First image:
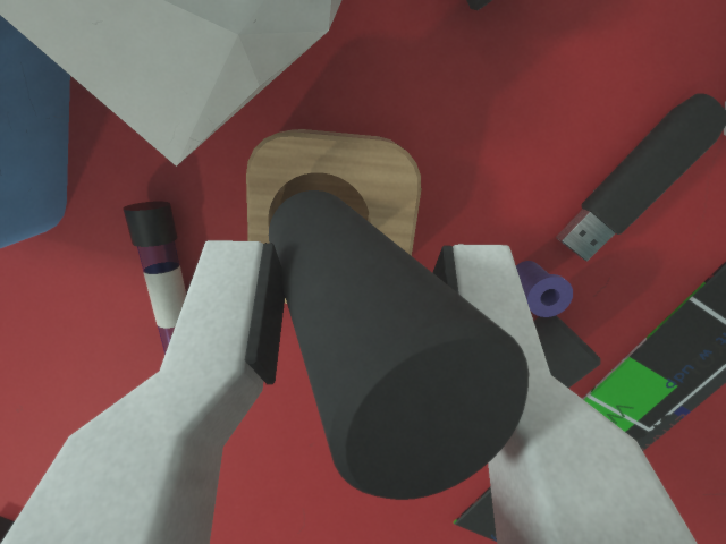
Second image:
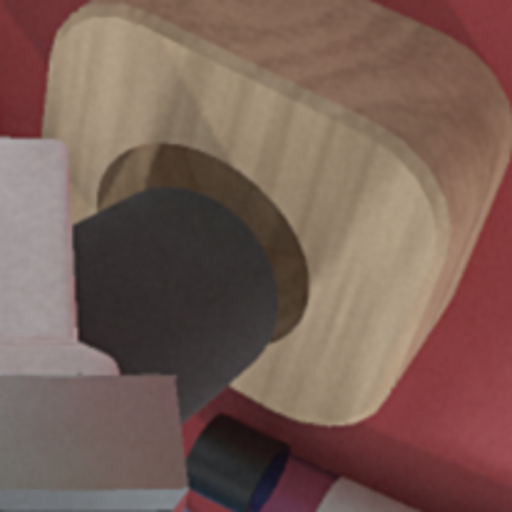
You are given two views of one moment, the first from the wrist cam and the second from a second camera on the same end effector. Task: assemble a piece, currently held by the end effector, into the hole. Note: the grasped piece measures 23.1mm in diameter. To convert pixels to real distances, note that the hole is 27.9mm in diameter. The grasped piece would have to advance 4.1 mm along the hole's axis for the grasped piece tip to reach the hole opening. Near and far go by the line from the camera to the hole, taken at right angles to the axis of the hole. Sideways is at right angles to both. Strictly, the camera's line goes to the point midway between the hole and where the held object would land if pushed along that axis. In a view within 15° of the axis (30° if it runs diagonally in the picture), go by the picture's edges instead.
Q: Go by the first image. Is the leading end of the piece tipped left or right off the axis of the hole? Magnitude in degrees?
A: Left, 16 deg
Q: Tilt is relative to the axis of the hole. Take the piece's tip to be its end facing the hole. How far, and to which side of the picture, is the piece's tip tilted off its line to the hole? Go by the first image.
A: 16° to the left
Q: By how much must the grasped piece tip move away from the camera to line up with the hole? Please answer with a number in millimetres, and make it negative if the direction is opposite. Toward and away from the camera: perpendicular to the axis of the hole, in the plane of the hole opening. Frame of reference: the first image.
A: -2
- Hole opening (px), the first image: (319, 224)
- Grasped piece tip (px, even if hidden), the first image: (313, 233)
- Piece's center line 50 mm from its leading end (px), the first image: (377, 329)
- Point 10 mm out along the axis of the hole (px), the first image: (315, 235)
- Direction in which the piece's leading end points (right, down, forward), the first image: [-0.31, -0.37, 0.87]
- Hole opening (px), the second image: (198, 250)
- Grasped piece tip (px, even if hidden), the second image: (186, 283)
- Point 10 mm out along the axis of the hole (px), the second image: (148, 300)
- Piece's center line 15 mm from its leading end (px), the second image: (113, 331)
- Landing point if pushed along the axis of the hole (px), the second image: (206, 263)
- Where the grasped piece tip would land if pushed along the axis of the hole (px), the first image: (314, 229)
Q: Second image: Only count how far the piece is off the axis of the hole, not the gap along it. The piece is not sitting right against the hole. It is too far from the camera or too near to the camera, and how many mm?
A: Too far from the camera, by 1 mm.
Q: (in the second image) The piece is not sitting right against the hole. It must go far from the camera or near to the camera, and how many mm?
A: Near to the camera, by 1 mm.
